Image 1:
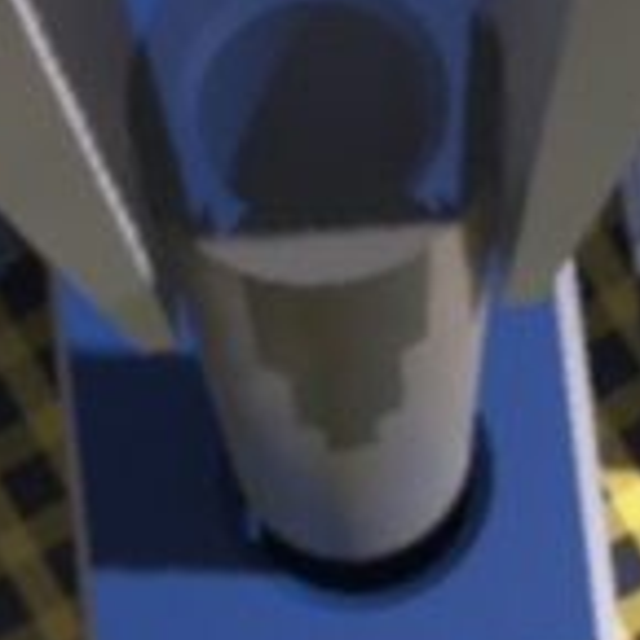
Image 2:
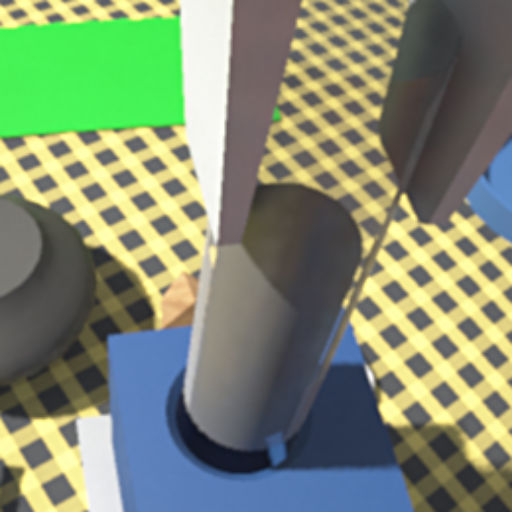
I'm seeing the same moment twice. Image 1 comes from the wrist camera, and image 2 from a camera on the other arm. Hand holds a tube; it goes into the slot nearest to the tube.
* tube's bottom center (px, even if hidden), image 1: [351, 446]
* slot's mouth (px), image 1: [354, 474]
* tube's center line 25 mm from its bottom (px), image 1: [344, 373]
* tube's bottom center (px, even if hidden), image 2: [246, 394]
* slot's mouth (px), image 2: [239, 412]
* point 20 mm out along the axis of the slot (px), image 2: [254, 360]
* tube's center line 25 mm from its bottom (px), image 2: [268, 320]
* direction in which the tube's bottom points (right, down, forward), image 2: [-0.05, 0.57, 0.82]
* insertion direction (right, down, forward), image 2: [-0.05, 0.57, 0.82]
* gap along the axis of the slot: 8.7 mm
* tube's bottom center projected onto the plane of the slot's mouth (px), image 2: [240, 415]
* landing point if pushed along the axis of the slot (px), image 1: [353, 467]

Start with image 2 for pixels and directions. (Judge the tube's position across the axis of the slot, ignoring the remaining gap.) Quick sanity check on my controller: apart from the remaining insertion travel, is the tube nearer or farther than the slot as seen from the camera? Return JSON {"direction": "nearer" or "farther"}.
{"direction": "nearer"}

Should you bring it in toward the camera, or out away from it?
Out away from it

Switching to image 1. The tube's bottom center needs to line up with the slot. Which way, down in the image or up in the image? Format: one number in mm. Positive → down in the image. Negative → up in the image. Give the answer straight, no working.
0.8

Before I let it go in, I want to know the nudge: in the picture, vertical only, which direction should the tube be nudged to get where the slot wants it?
Down
